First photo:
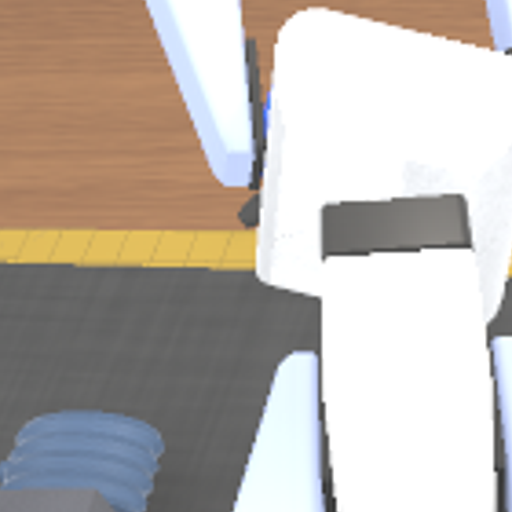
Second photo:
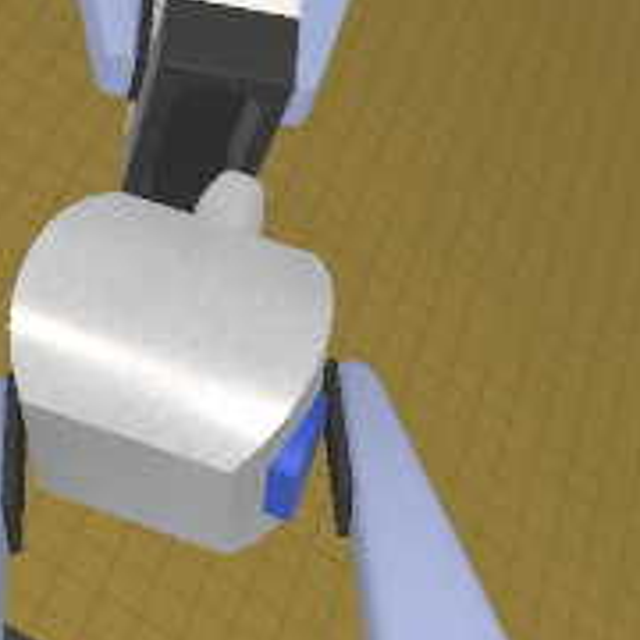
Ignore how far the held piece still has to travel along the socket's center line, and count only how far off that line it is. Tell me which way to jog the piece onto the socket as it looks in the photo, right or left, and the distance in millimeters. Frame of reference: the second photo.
Left, 5 millimeters
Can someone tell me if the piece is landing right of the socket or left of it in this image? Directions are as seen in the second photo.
It's landing right of it.
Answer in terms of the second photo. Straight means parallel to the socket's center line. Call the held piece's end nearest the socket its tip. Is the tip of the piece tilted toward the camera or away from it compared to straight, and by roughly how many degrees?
Away from the camera, 2°
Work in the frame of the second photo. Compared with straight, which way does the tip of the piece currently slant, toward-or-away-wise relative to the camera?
Away from the camera
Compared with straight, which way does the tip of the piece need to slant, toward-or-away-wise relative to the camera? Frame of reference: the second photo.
Toward the camera
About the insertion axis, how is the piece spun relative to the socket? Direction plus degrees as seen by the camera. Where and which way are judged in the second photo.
CCW 11°
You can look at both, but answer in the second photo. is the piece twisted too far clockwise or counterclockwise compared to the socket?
counterclockwise
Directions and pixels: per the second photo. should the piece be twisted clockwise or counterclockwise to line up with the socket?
clockwise
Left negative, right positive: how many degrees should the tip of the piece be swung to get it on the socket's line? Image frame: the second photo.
-16°
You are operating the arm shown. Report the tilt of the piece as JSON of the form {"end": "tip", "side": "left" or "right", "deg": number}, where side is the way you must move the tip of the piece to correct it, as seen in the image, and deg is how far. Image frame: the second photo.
{"end": "tip", "side": "left", "deg": 16}
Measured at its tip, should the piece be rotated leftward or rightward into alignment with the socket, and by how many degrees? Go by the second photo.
Leftward, 16°
